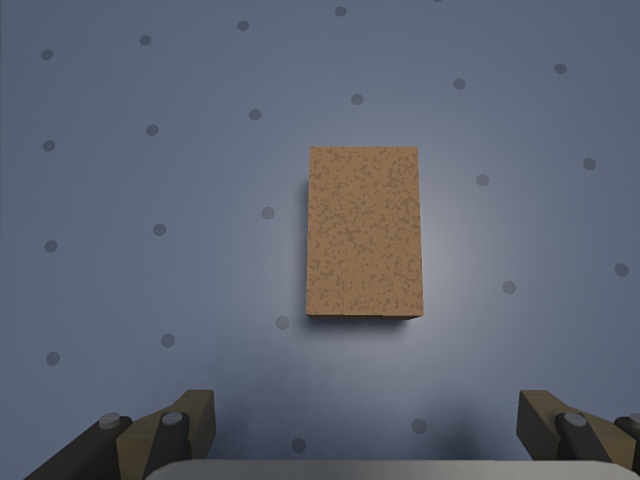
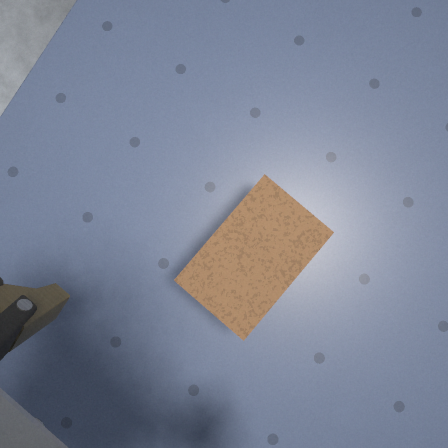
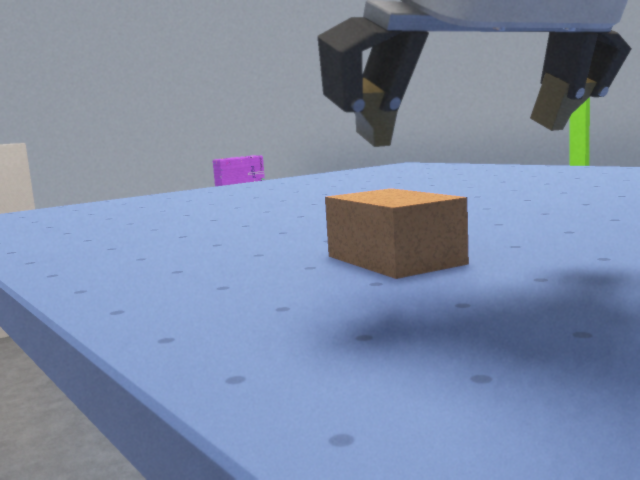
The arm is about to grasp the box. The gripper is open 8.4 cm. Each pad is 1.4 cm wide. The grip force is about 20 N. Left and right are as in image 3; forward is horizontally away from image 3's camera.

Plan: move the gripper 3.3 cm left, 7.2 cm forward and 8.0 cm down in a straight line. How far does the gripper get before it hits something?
About 8.8 cm
